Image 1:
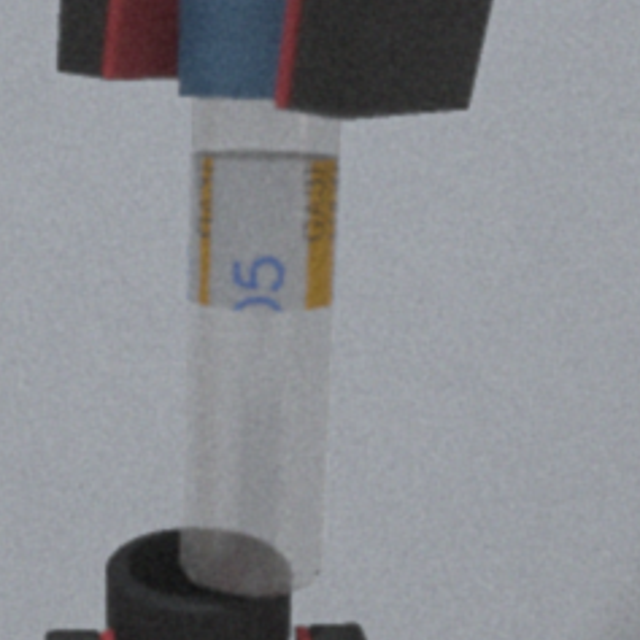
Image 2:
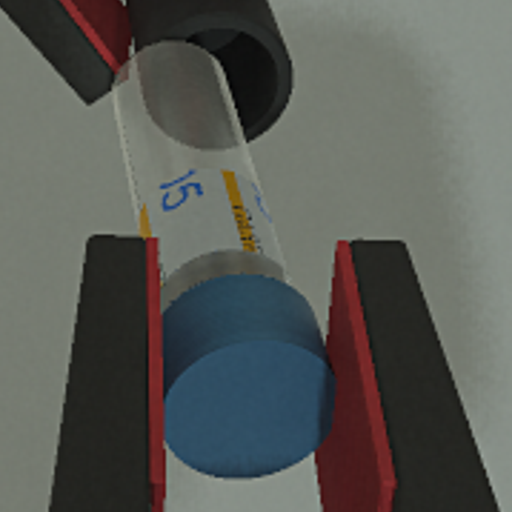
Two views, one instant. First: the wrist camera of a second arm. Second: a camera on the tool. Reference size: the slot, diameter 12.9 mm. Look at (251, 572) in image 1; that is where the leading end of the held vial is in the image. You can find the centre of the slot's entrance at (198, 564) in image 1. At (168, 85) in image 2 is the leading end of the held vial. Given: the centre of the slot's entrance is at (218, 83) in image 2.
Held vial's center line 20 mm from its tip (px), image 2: (197, 198)
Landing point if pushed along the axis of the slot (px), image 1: (251, 581)
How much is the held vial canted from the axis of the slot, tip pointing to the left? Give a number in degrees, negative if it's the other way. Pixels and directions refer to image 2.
1
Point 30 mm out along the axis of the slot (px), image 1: (200, 230)
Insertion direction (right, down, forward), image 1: [0.02, 0.96, 0.28]
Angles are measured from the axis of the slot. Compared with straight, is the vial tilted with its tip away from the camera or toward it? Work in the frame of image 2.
It's tilted with its tip toward the camera.
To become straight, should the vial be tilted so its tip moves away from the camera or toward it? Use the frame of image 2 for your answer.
It should be tilted so its tip moves away from the camera.
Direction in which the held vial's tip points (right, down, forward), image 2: [-0.13, -0.45, 0.89]
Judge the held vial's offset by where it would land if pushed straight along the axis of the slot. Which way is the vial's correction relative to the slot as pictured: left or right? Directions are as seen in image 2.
Right
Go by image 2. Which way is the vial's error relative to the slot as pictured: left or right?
Left
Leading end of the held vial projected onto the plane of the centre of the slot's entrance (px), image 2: (167, 82)
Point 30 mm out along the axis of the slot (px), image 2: (259, 230)
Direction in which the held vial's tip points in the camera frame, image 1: [-0.01, 0.99, 0.17]
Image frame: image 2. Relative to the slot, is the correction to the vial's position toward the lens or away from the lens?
Away from the lens
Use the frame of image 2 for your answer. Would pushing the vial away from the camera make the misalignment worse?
No
